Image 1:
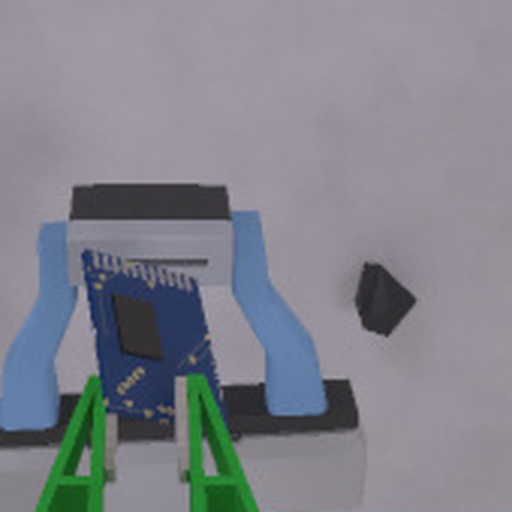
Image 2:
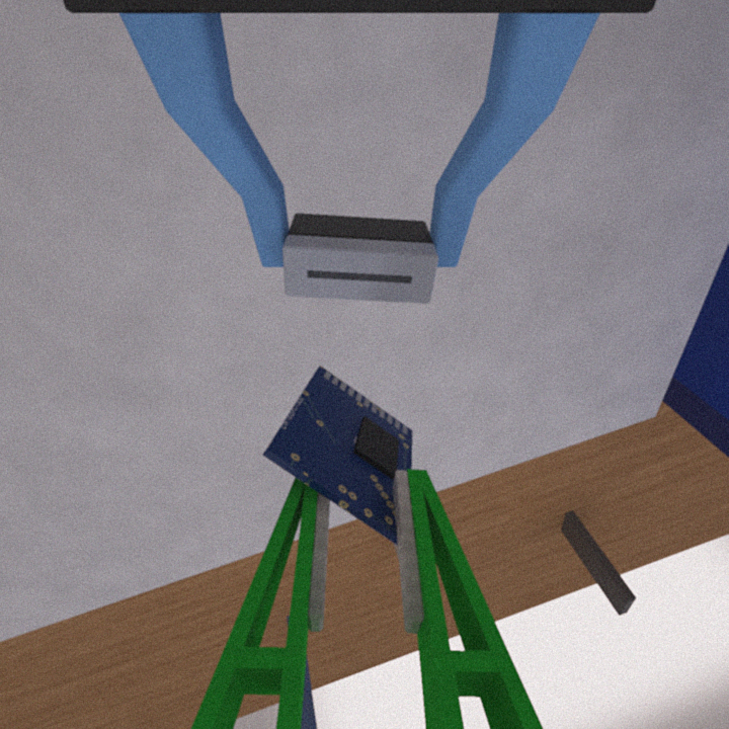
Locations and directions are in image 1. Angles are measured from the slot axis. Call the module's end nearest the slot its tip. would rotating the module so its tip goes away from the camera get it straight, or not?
yes

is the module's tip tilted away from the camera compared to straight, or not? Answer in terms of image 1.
no

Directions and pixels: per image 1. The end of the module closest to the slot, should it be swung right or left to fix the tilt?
It should be swung right.

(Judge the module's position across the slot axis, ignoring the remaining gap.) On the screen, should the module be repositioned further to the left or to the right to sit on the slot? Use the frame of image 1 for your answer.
It should be repositioned further to the right.

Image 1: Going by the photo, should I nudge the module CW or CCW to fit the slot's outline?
Nudge it 30° CCW.

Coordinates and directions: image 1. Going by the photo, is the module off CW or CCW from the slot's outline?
It's off 30° CW.

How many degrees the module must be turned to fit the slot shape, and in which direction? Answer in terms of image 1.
30° counterclockwise

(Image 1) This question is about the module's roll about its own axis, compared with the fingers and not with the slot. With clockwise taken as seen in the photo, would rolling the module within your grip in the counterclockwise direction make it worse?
No

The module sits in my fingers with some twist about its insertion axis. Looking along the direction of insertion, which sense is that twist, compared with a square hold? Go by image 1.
Clockwise

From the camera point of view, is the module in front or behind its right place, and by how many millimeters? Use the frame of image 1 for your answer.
In front, 16.6 mm

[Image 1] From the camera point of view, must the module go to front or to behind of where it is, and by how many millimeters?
To behind, 16.6 mm
